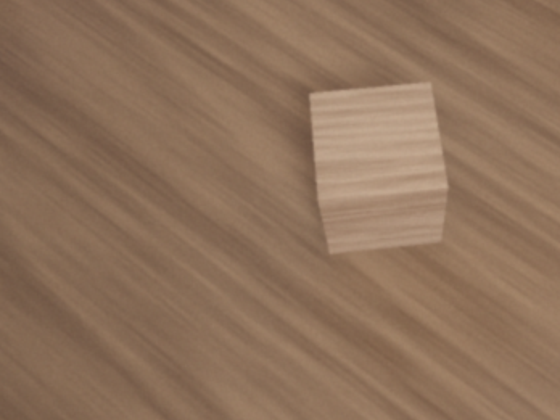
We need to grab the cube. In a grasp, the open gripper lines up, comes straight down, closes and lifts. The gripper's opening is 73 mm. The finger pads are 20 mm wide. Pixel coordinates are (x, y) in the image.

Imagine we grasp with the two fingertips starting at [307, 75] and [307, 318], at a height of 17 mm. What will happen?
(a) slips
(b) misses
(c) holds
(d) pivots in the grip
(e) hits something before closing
c
